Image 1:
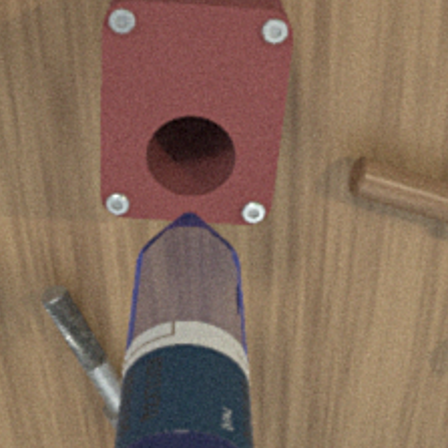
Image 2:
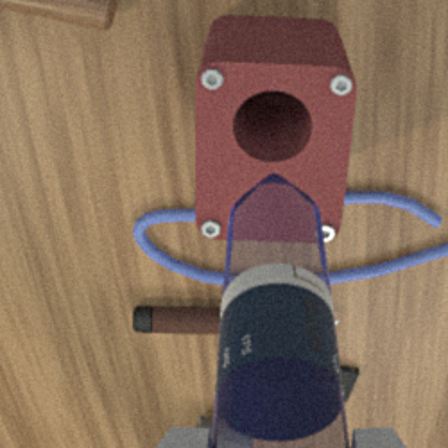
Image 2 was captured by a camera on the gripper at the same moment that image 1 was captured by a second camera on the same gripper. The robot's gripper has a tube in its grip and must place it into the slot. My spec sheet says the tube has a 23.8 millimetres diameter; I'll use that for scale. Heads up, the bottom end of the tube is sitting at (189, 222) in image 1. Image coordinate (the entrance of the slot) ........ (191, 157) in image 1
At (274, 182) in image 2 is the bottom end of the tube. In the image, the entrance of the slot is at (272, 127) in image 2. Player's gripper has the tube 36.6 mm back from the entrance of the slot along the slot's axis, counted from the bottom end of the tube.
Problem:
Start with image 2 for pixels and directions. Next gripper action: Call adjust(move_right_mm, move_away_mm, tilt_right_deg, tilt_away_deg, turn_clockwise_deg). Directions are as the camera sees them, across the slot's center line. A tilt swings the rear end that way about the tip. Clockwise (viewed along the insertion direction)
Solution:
adjust(-0.1, 0.0, 0, 0, 0)

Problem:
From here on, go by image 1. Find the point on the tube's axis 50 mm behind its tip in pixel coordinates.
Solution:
(186, 355)

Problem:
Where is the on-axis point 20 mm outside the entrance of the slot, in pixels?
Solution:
(190, 190)

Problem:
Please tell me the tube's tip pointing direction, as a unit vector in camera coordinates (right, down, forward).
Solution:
[0.02, -0.54, 0.84]

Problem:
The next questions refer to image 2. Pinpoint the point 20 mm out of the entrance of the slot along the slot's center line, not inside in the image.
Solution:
(273, 155)

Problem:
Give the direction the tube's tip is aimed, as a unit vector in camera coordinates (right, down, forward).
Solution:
[-0.02, -0.51, 0.86]

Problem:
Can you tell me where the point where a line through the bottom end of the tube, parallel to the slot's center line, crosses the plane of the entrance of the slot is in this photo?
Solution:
(272, 127)

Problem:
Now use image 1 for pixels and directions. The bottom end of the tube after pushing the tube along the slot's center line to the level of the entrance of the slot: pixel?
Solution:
(190, 157)
